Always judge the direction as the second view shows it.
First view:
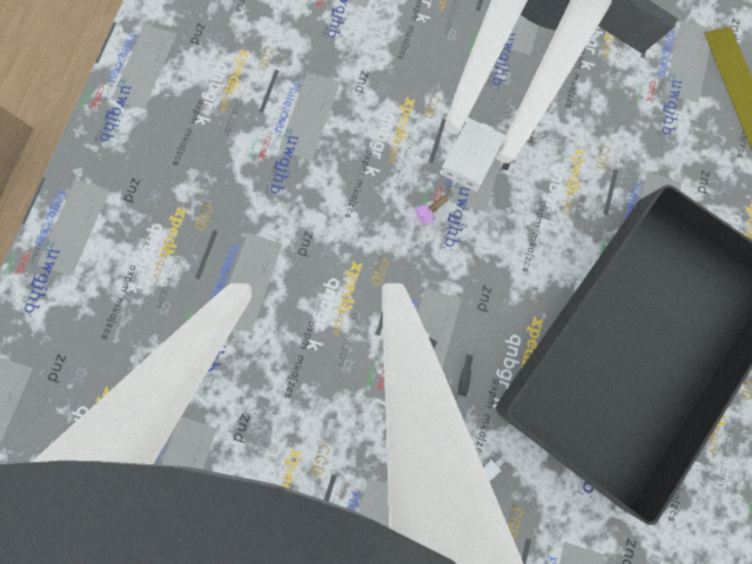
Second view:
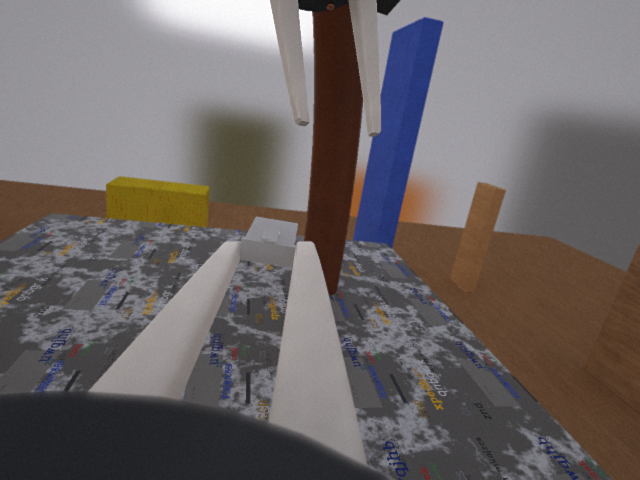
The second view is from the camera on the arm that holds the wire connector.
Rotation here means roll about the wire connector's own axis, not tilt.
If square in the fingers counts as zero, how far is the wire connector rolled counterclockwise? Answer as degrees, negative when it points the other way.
-10
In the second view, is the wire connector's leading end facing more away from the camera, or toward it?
away
